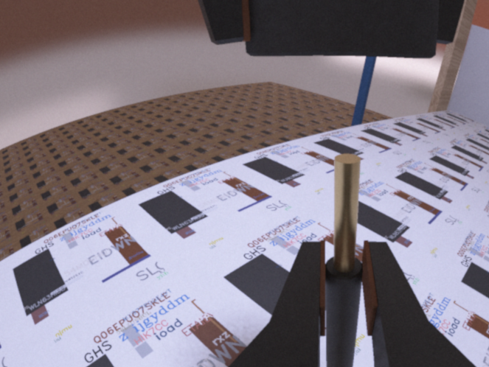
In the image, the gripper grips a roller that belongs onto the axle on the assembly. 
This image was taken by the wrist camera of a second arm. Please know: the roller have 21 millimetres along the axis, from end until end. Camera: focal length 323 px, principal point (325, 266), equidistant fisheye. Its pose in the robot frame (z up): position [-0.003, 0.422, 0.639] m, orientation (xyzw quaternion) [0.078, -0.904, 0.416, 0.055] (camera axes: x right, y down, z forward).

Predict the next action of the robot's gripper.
Move the roller 2 mm to the right and 4 mm toward the viewer. Then push it straight on.
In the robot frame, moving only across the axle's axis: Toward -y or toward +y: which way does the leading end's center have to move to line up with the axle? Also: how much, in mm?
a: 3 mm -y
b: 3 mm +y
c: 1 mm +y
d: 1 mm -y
b
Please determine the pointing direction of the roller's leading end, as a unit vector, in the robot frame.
[-0.17, -0.02, -0.99]
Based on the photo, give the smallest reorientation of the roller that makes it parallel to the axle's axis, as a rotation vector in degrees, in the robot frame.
[0, 0, 0]
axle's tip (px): (347, 158)
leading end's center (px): (340, 50)
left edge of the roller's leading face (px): (249, 54)
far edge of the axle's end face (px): (347, 153)
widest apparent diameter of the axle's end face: 26 px
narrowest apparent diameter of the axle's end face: 10 px
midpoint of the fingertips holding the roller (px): (339, 35)
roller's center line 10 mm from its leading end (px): (340, 10)
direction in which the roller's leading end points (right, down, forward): [0.01, 0.75, 0.66]
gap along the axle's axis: 28 mm
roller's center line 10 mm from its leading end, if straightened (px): (340, 10)
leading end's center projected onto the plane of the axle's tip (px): (339, 153)
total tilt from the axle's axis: 0°
